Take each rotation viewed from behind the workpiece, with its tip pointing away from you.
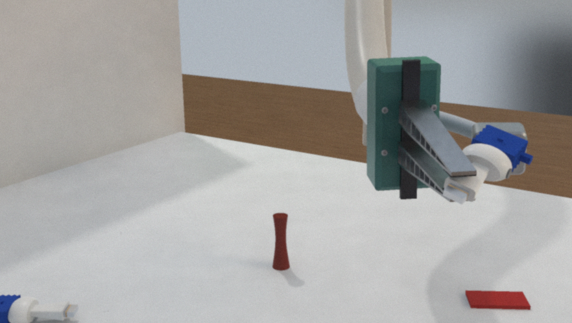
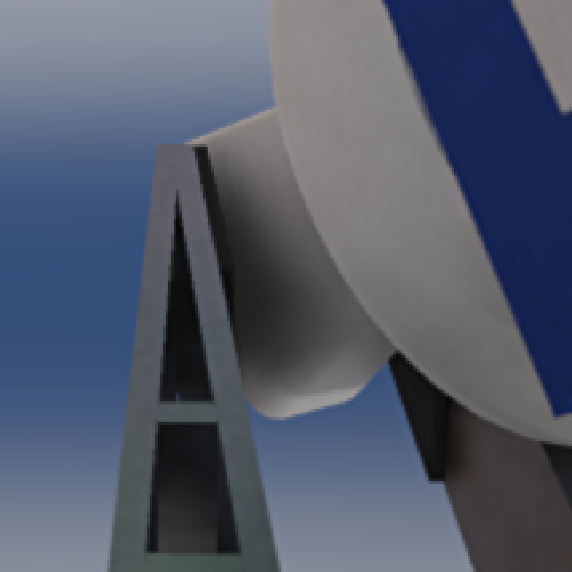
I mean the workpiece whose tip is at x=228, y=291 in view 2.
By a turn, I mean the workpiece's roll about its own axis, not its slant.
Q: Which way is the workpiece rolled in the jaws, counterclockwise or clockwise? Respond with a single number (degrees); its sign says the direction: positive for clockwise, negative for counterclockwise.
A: -16
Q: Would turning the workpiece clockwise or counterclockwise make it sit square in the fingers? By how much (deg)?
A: 16° clockwise
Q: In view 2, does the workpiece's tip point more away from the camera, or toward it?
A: Away
